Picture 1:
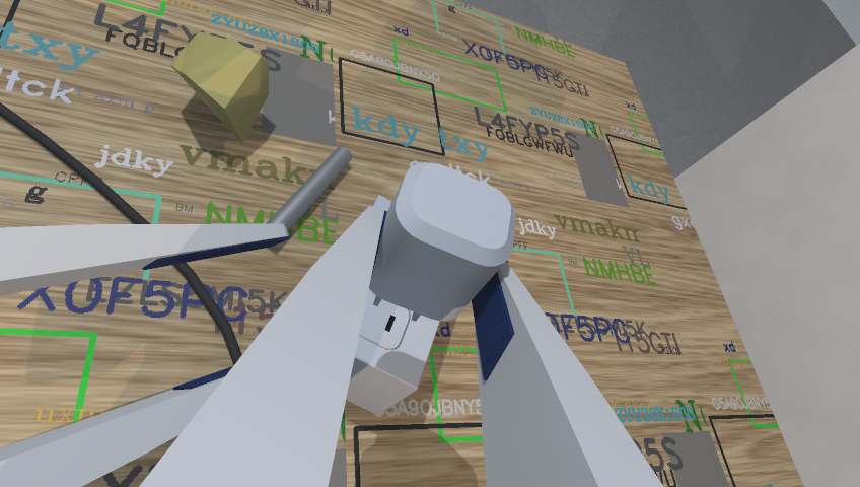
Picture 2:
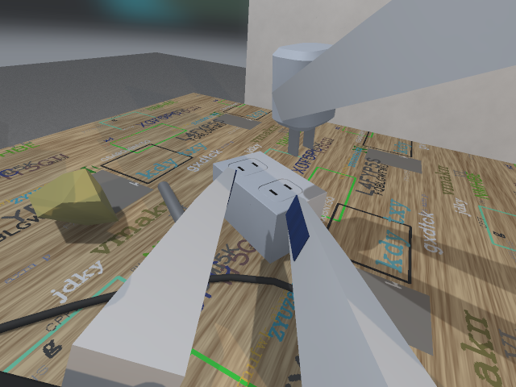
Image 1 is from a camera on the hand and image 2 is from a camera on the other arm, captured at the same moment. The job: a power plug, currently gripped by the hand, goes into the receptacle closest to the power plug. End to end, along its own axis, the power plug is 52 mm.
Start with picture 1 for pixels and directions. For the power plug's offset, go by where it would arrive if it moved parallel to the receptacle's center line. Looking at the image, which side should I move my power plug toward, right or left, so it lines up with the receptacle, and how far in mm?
Right, 4 mm
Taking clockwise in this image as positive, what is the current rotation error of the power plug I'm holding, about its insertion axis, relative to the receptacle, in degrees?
-5°
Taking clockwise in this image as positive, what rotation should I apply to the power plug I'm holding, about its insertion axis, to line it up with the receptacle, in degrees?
+5°
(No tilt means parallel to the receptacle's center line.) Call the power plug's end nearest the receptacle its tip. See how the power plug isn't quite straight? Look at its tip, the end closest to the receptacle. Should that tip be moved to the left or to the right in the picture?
Left
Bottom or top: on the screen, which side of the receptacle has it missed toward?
bottom
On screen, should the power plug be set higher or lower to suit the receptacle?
higher
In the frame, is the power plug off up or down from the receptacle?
down
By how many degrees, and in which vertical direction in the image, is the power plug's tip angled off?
3° down
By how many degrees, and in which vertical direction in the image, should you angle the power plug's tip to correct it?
3° up
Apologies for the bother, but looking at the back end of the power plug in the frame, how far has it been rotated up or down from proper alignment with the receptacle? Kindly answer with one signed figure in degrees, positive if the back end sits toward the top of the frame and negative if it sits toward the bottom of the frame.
+3°
